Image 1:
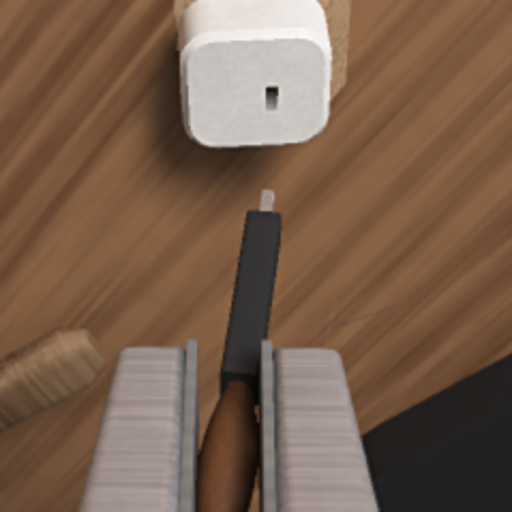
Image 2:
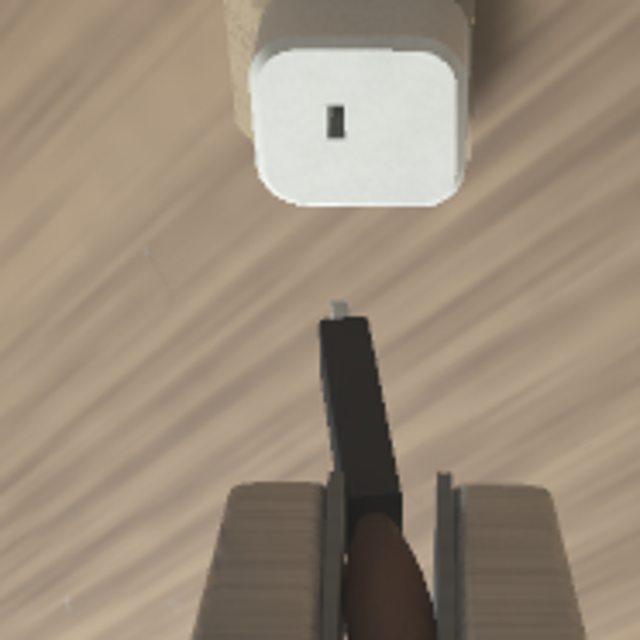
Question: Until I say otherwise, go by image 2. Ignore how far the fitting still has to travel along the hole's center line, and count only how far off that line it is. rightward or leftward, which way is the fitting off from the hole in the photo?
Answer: rightward
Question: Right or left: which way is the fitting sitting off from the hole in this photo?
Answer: right
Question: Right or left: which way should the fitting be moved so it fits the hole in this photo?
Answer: left
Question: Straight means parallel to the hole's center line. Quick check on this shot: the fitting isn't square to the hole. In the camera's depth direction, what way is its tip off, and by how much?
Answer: Away from the camera, 8°
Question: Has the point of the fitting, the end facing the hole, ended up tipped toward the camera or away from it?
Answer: Away from it
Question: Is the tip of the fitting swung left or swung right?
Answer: It's swung left.
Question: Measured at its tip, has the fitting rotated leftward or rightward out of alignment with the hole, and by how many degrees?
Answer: Leftward, 9°
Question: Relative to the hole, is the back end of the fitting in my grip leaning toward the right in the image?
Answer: Yes
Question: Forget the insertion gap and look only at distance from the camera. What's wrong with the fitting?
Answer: Too far from the camera.
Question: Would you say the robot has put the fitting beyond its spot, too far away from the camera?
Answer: Yes
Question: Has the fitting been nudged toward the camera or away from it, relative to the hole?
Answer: Away from it
